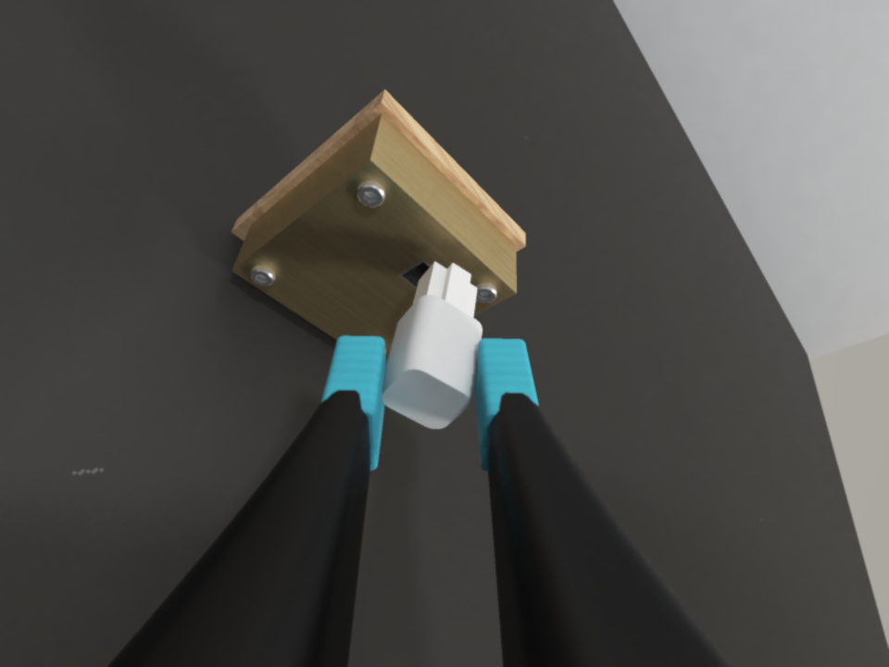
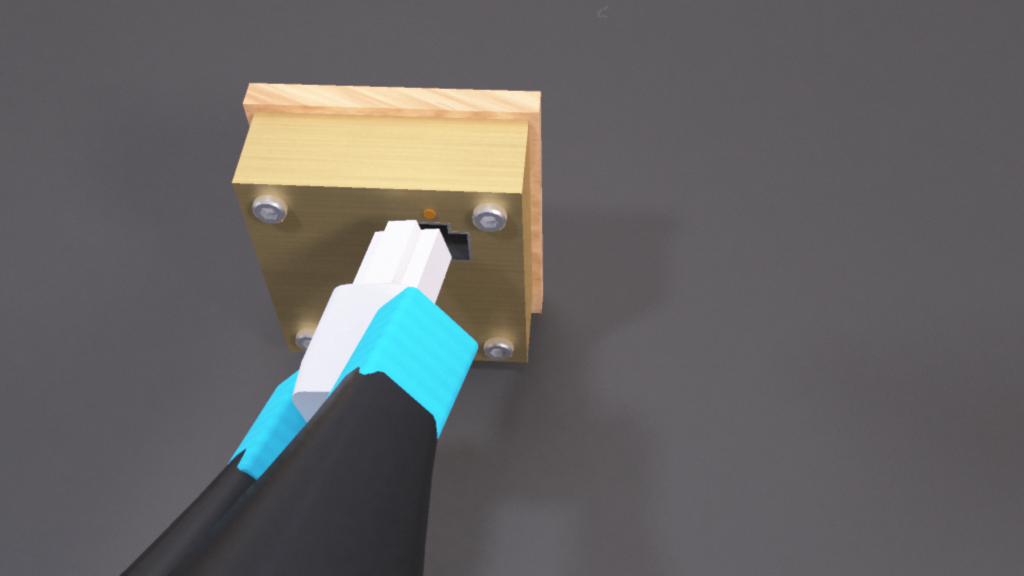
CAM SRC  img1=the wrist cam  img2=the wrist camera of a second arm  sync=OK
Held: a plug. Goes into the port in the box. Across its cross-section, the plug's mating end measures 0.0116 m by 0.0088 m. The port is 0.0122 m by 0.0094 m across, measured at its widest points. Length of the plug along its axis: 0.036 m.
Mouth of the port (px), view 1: (429, 283)
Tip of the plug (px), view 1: (448, 283)
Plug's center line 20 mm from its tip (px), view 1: (436, 342)
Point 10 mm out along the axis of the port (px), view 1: (426, 313)
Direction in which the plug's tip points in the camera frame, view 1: [0.11, -0.66, 0.74]
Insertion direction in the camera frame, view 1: [0.06, -0.77, 0.63]
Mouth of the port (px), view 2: (433, 245)
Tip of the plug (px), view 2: (414, 243)
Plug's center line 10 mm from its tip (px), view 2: (396, 287)
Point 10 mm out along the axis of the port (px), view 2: (426, 290)
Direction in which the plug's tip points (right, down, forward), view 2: [0.22, -0.74, 0.64]
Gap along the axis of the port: 6 mm
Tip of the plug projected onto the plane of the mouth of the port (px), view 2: (419, 214)
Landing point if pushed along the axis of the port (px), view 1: (449, 263)
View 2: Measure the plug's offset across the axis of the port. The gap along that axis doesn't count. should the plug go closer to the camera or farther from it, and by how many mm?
farther from the camera, 8 mm
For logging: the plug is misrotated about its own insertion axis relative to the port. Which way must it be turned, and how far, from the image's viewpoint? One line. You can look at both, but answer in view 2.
clockwise 15 degrees
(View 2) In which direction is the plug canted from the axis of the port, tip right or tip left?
Right
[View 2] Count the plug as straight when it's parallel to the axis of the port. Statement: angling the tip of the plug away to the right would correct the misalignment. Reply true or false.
false
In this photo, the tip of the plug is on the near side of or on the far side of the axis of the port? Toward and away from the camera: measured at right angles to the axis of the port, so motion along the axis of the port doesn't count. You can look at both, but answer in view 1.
Near side
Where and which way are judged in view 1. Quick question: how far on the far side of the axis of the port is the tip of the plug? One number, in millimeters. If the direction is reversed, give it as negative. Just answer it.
-7
